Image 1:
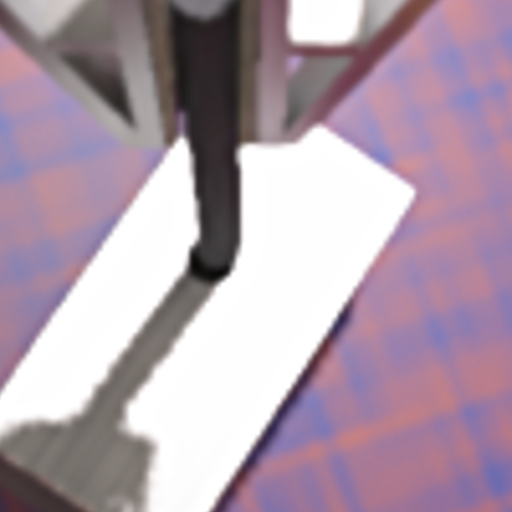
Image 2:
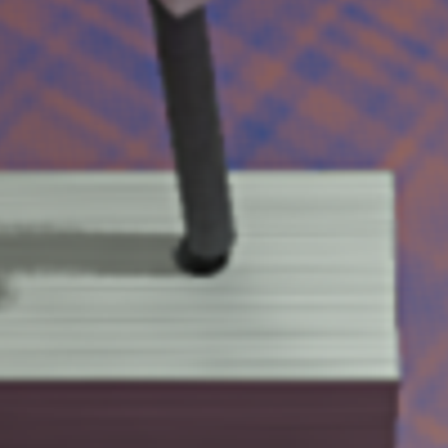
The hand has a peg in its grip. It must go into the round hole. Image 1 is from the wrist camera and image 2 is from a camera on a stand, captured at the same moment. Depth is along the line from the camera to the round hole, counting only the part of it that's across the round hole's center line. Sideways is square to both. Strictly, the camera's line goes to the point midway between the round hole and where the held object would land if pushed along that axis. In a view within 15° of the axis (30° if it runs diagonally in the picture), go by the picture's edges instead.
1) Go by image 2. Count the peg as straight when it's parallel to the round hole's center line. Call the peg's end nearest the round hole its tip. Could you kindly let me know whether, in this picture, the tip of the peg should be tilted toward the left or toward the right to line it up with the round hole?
The tip should be tilted toward the left.

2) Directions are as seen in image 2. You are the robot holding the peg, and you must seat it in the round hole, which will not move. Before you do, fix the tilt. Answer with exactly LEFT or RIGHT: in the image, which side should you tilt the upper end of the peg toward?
RIGHT

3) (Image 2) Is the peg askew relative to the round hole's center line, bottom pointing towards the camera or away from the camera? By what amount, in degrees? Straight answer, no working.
towards, 9°
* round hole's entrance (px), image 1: [211, 258]
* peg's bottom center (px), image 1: [220, 244]
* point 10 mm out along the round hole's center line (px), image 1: [224, 236]
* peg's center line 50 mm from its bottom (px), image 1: [211, 97]
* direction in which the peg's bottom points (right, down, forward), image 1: [-0.02, 0.18, 0.98]
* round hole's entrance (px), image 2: [202, 252]
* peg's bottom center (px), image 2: [211, 238]
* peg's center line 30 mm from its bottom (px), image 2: [185, 65]
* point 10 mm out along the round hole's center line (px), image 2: [201, 207]
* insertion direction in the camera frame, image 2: [-0.01, 0.60, 0.80]
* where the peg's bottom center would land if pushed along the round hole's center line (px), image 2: [211, 252]
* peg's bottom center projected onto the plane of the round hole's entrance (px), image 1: [216, 251]
